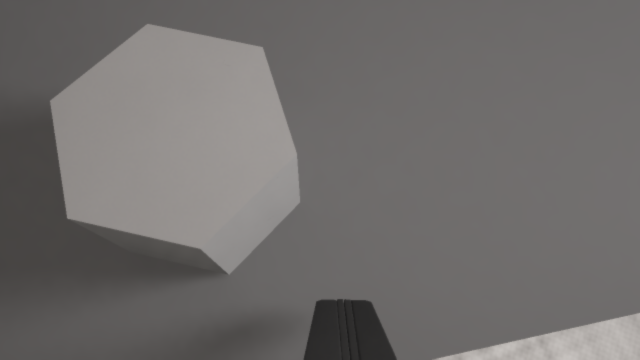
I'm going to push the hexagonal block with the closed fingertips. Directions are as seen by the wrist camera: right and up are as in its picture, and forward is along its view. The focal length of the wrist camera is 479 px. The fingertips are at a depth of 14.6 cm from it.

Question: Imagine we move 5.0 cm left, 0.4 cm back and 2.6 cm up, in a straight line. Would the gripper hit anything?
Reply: Yes

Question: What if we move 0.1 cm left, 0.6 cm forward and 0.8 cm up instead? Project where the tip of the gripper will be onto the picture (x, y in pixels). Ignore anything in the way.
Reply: (340, 274)
